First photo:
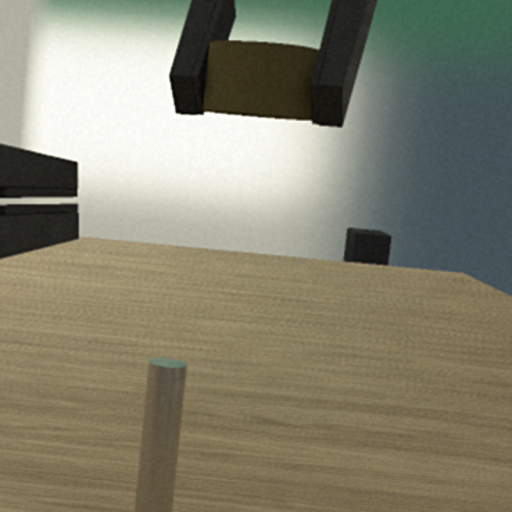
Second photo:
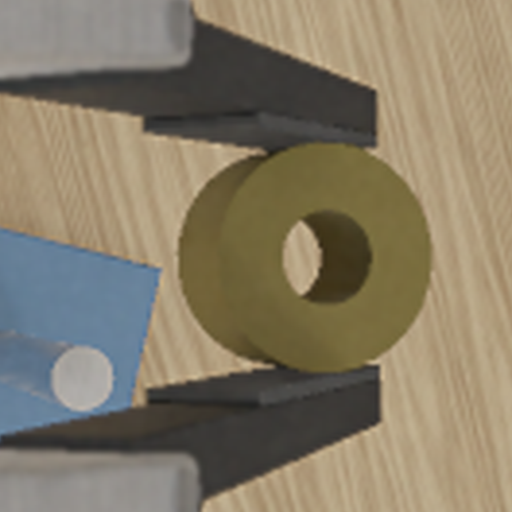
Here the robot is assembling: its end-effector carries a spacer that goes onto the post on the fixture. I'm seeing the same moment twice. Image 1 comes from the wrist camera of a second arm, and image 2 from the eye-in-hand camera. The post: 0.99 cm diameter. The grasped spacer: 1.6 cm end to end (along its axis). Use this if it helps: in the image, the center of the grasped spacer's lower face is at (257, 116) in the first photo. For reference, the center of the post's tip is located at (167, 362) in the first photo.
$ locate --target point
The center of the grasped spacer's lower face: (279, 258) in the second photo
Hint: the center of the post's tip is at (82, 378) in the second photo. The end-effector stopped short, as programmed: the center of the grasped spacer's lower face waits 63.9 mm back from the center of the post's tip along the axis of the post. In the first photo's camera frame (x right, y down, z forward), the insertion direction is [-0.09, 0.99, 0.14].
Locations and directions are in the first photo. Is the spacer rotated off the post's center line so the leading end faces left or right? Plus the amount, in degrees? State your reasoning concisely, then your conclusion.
Leading end at (257, 116)
10 mm back along its center line: (262, 72)
If it were straight, that would be at (262, 72)
The difference has a component of 0.0 px right
At about 4.36 px/mm, that's 0.0 / 4.36 = 0.0 mm
Its back end leans asin(0.0 / 10) = 0° that way
So: 0°

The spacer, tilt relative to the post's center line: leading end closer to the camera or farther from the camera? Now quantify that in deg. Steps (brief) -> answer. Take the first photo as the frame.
If it were straight, the spacer would be seen about 92° from end-on
It's seen about 92° from end-on
Its back end leans 92 - 92 = 0°
So: 0°

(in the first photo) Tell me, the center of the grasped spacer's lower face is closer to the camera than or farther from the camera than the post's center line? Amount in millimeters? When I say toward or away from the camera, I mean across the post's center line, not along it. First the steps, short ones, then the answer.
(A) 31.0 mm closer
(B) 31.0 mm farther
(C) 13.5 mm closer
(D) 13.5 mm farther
The first photo: leading end at (257, 116), post at (167, 362)
The second photo: leading end at (279, 258), post at (82, 378)
Let g be the gap along the axis, d the offset away from the first photo's camera, and s the offset to the right in the first photo
s ≈ 15.5 mm
In the first photo it looks 59.1 mm out along the axis: 0.97 g + 0.23 d - 0.01 s = 59.1
In the second photo it looks 18.5 mm out along the axis: 0.23 g - 0.84 d - 0.49 s = 18.5
Solving: g = 64.3 mm, d = -13.5 mm
So: C

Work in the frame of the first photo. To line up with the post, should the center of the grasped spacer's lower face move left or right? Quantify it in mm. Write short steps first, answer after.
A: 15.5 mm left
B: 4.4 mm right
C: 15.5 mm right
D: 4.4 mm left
Leading end at (257, 116), post at (167, 362)
Gap along the axis ≈ 63.9 mm
Pushed straight on, it lands at (228, 382)
Its miss has a component of 62.5 px right
Scale that way ≈ 4.03 px/mm
Offset = 62.5 / 4.03 = 15.5 mm
So: A

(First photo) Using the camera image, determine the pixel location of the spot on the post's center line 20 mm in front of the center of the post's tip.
(175, 286)

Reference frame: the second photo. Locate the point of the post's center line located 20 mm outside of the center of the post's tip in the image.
(114, 387)

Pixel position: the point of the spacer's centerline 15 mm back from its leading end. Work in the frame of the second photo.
(325, 257)

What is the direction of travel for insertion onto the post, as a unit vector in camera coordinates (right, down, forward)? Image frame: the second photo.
[-0.42, -0.06, 0.91]

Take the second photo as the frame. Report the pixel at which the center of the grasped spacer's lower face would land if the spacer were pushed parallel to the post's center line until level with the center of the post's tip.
(139, 260)

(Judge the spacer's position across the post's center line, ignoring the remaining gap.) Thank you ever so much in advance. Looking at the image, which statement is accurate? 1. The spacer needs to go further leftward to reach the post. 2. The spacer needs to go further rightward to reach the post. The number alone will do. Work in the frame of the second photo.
1

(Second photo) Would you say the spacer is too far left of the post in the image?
No
